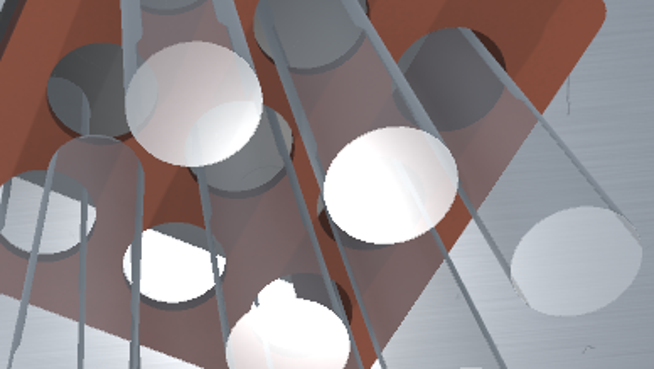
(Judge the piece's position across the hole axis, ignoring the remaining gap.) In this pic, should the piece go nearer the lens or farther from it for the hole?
Nearer

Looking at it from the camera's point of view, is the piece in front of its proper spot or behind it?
behind

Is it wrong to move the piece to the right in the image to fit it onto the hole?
No

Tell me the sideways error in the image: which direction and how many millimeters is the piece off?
Left, 0.9 mm

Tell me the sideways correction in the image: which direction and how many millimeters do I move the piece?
Right, 0.9 mm

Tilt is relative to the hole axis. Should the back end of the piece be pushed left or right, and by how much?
Right, 3°

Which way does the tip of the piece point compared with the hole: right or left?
Right
